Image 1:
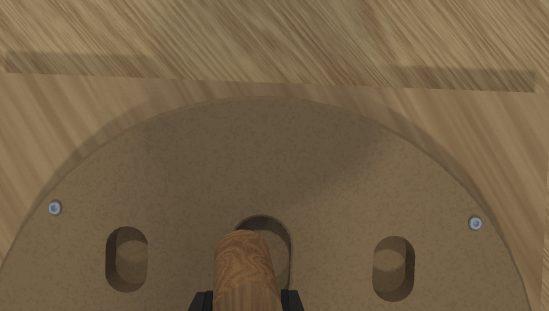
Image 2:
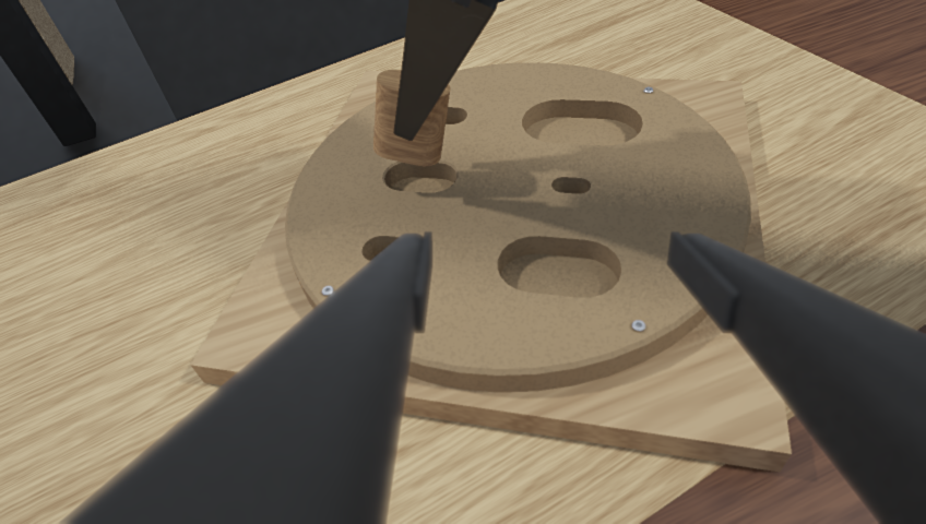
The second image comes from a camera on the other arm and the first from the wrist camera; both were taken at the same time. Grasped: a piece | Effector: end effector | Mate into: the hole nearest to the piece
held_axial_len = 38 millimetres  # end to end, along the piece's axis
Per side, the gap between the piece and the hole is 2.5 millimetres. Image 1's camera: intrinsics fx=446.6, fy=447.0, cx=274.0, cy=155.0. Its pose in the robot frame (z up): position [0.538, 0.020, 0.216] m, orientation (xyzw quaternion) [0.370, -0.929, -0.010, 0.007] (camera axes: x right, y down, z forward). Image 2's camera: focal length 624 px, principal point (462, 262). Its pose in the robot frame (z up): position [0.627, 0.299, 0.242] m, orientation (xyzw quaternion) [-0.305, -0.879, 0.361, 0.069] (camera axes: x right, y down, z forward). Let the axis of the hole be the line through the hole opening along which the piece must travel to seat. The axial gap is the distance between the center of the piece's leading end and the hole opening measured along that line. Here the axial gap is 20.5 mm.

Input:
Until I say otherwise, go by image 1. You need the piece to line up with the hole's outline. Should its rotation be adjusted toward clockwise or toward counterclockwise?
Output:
It should be adjusted toward clockwise.

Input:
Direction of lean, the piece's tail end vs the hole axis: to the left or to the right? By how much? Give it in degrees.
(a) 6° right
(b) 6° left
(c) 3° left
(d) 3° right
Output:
a

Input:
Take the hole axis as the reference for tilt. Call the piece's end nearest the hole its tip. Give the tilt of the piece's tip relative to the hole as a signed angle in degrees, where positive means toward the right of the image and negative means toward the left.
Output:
-6°

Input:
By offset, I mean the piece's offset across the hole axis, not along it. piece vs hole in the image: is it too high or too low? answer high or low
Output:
high

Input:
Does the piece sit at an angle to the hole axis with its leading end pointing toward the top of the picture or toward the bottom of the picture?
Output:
up
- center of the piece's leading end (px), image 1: (242, 273)
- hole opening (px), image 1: (260, 264)
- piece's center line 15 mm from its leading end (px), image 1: (244, 295)
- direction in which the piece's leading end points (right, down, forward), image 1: [-0.12, -0.24, 0.96]
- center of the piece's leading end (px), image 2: (407, 151)
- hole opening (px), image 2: (420, 175)
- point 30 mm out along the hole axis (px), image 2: (411, 129)
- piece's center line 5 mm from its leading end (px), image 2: (408, 143)
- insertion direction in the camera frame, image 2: [0.10, 0.68, 0.73]
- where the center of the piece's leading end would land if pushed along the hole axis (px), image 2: (413, 182)
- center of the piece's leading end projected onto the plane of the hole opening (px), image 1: (245, 259)

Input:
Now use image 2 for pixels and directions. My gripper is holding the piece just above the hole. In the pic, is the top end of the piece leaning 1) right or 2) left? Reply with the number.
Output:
1

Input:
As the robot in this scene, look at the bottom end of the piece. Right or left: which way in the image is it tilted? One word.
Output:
left
